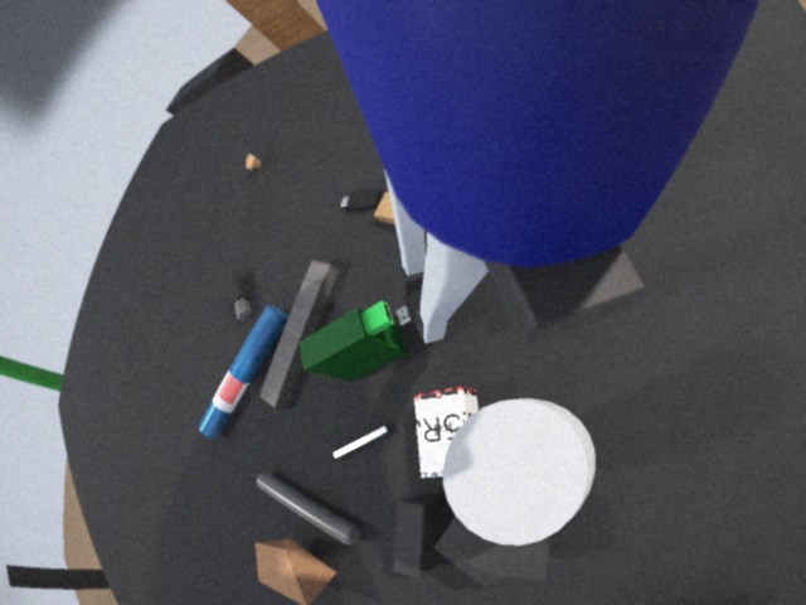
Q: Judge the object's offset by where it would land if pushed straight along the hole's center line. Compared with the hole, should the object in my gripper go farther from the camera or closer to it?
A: It should go closer to the camera.
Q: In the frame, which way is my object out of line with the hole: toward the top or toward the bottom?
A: bottom
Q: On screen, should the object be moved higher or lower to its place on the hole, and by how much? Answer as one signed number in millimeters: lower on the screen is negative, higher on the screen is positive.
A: +5 mm
